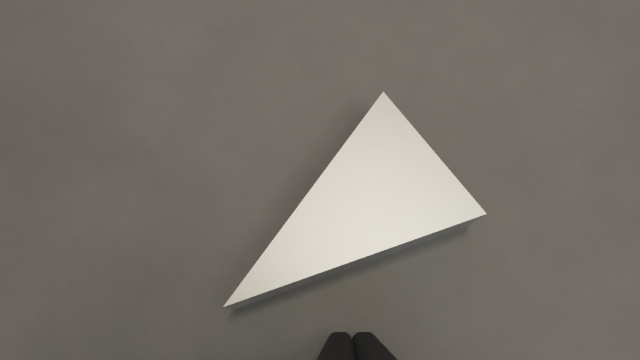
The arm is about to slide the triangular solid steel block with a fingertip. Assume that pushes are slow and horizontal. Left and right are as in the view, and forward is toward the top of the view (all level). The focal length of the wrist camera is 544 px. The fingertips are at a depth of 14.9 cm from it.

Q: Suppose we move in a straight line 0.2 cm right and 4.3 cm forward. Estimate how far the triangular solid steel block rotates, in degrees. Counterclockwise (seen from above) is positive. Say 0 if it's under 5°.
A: -24

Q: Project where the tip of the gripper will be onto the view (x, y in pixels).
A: [354, 198]

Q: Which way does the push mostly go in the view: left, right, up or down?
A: up
